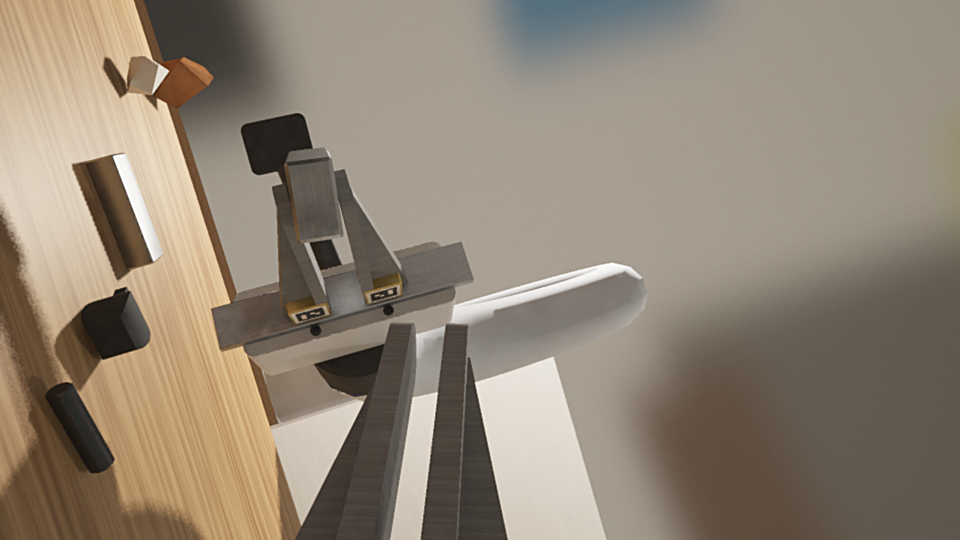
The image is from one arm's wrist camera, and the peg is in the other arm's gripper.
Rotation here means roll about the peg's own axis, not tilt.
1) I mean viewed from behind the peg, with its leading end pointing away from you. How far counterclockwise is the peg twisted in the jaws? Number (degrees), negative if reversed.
6
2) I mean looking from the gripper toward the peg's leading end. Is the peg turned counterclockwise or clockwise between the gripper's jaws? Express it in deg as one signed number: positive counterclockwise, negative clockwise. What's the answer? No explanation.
6
